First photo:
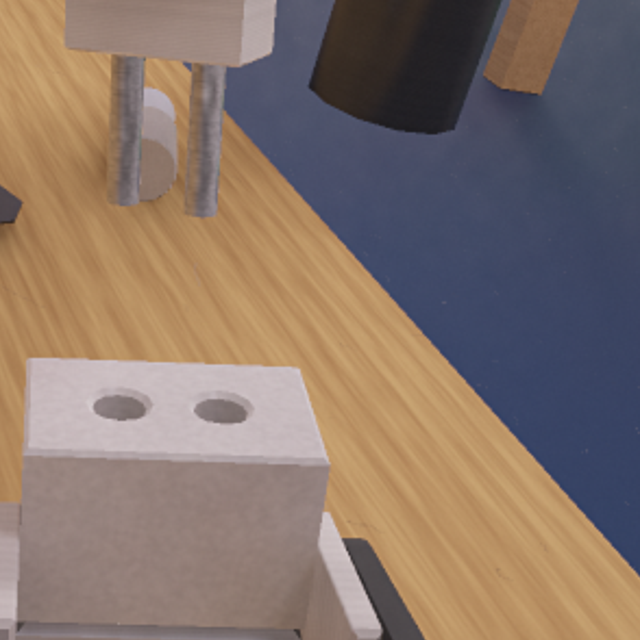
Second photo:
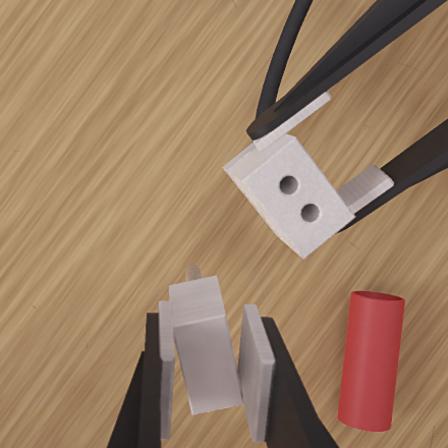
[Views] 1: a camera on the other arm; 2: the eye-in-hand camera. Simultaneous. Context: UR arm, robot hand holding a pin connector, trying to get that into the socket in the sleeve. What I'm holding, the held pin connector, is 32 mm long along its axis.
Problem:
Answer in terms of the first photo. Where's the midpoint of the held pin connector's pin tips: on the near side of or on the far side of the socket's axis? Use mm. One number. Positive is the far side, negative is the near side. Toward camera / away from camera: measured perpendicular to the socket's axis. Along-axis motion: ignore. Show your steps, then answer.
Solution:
The first photo: tip at (161, 207), socket at (170, 405)
The second photo: tip at (196, 289), socket at (300, 199)
Let g be the gap along the axis, d the offset away from the first photo's camera, and s the offset to the right in the first photo
s ≈ -2.3 mm
In the first photo it looks 18.7 mm out along the axis: 0.87 g + 0.5 d + 0.01 s = 18.7
In the second photo it looks 27.1 mm across the axis (down is positive): 0.9 d - 0.45 s = 27.1
Solving: g = 4.9 mm, d = 29.0 mm
Final answer: 29.0
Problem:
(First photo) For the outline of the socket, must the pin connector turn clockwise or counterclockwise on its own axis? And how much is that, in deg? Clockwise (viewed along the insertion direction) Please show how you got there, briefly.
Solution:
Across its tip, its midline runs from (108, 199) to (215, 215)
Matched to the socket, that would run from (103, 205) to (218, 208)
So it's rolled about 26° clockwise
Final answer: 26° counterclockwise
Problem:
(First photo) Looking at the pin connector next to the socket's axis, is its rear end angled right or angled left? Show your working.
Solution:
Tip at (161, 207)
10 mm back along its center line: (166, 103)
If it were straight, that would be at (169, 107)
The difference has a component of 3.6 px left
At about 10.79 px/mm, that's 3.6 / 10.79 = 0.3 mm
Its rear end leans asin(0.3 / 10) = 2° that way, so its tip points right
Final answer: left
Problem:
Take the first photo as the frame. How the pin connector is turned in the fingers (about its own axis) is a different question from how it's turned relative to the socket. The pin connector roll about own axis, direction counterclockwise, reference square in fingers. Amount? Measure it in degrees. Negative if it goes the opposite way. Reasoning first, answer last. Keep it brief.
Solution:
Across its tip, its midline runs from (108, 199) to (215, 215)
Square in the fingers, that would run from (116, 196) to (207, 218)
So it's rolled about 15° counterclockwise
Final answer: 15
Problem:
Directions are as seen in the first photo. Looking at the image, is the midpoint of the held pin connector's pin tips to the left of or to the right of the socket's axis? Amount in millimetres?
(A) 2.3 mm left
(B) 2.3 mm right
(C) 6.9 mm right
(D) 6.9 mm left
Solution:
A
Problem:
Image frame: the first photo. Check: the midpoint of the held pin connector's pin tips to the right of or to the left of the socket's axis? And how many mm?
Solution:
2.3 mm left
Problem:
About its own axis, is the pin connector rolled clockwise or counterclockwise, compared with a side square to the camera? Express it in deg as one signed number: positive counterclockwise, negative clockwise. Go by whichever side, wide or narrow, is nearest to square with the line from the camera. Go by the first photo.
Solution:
-21
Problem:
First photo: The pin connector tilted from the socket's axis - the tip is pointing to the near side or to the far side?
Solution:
near side
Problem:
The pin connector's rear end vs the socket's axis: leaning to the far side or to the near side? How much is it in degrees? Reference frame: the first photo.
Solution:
7° to the far side
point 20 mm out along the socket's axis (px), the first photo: (192, 166)
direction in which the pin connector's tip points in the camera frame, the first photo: [-0.03, 0.94, 0.33]
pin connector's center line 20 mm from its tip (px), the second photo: (203, 333)
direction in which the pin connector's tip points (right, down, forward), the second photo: [-0.05, -0.28, 0.96]
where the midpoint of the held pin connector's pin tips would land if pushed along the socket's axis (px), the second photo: (193, 282)
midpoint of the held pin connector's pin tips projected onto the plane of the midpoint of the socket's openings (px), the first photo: (157, 253)
